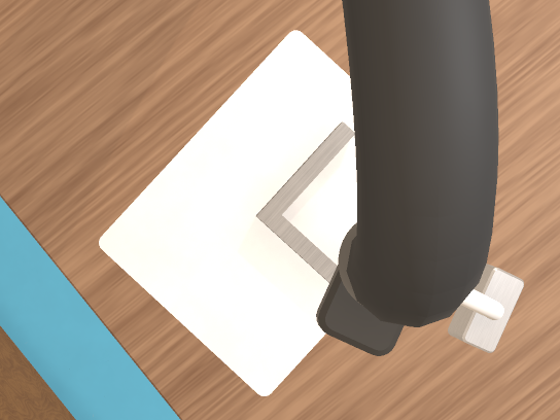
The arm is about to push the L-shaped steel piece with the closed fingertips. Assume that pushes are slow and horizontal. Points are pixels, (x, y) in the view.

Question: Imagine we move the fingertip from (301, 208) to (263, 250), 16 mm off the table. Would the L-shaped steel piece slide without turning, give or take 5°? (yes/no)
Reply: yes
